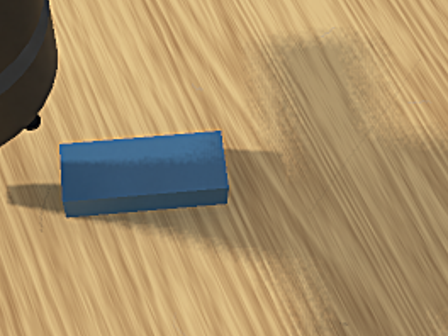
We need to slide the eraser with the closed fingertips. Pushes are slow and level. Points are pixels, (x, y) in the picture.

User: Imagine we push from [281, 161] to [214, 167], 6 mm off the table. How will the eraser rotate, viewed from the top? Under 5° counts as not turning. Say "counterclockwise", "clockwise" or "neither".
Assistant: neither
